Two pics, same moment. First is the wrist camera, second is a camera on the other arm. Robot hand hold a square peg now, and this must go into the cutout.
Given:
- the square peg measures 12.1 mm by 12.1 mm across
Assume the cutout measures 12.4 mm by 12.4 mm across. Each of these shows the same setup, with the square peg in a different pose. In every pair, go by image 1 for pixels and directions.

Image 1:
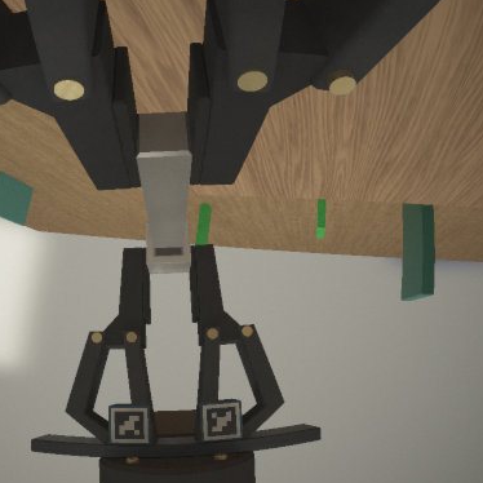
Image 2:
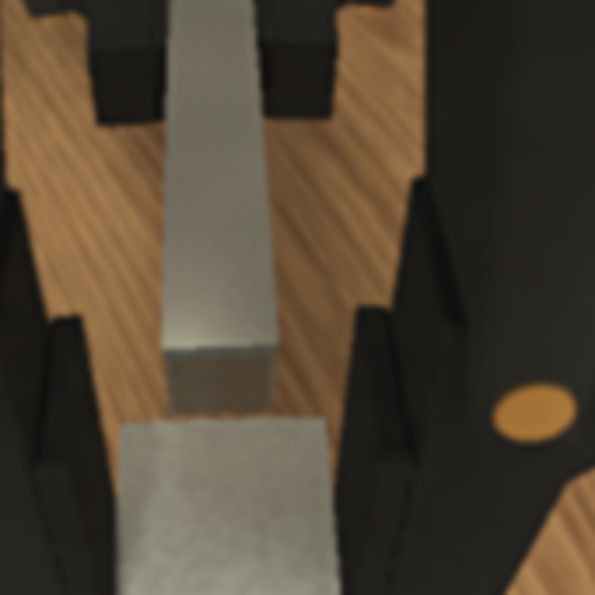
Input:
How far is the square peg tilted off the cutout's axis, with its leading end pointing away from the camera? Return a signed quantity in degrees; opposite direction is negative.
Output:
0
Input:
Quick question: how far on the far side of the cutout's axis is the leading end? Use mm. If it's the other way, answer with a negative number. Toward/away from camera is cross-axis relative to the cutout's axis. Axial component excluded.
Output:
0
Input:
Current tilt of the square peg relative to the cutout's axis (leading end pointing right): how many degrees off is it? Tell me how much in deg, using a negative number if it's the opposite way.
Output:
0
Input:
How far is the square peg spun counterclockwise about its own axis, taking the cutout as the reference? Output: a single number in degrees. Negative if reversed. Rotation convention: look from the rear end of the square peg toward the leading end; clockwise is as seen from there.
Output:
0
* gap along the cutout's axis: 11 mm

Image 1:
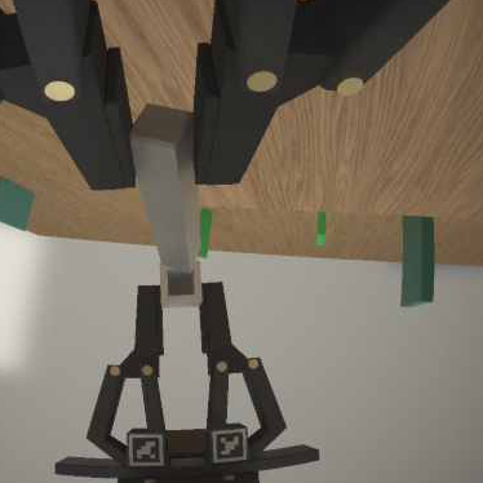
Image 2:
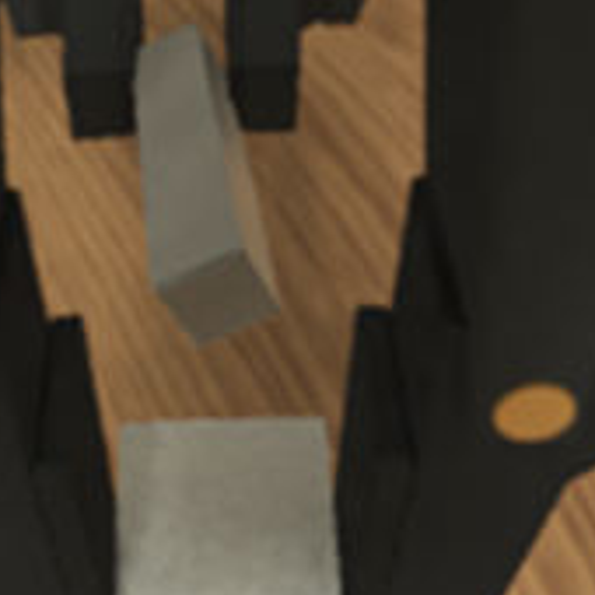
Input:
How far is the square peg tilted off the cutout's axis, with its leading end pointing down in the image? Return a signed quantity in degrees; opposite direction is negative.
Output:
9
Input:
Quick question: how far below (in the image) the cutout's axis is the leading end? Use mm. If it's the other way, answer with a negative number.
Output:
-5
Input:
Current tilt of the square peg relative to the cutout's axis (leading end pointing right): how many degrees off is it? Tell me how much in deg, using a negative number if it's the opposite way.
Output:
5
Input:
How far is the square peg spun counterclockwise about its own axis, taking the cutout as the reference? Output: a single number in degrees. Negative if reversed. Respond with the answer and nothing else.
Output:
-24
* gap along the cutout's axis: 28 mm

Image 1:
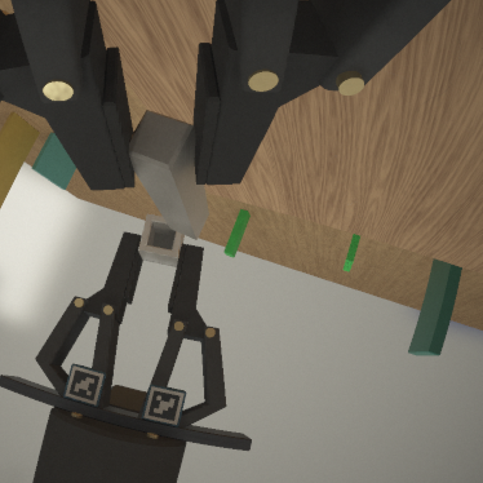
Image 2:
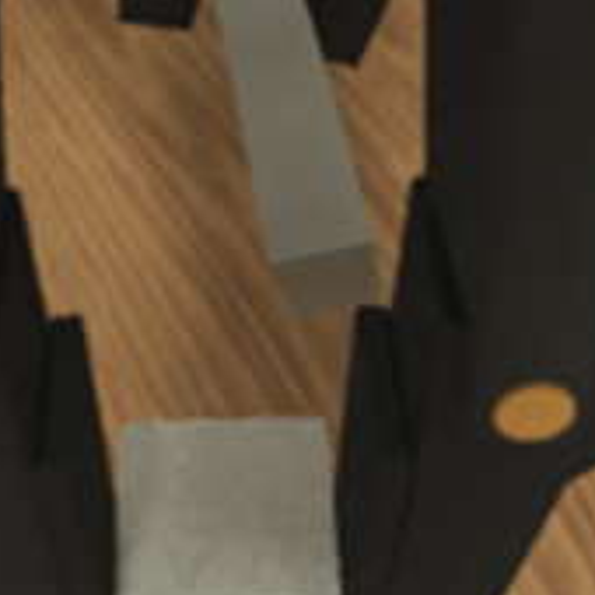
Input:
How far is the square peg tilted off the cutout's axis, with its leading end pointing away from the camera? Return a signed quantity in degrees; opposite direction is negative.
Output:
4
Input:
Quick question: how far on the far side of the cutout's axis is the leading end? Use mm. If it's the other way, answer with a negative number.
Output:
-3
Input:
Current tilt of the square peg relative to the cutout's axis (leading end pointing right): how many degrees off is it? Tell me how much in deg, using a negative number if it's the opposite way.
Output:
7
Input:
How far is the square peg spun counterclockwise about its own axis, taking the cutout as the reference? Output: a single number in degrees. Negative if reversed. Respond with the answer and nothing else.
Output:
-14
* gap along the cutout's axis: 26 mm
